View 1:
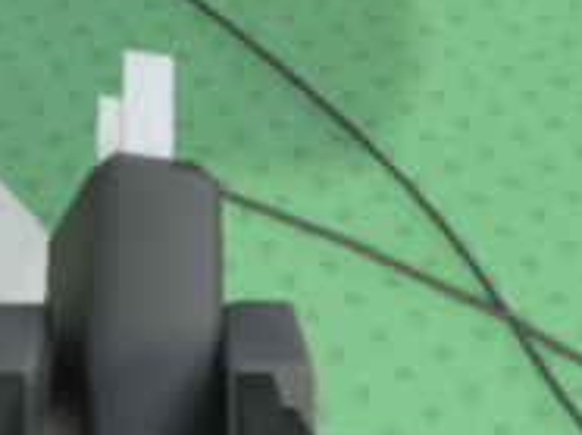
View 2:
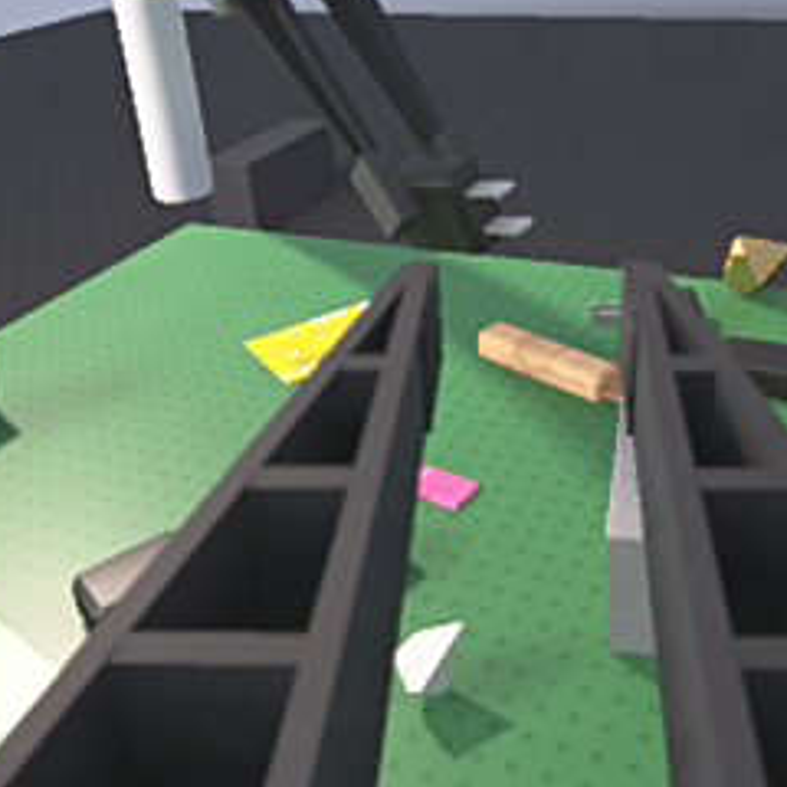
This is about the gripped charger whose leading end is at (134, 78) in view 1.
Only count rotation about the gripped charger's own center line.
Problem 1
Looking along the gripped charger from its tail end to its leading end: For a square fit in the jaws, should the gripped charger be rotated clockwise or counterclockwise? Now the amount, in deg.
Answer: 17° counterclockwise
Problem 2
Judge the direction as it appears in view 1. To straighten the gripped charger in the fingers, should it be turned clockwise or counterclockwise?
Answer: Counterclockwise
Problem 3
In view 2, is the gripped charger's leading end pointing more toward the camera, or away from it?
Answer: Toward
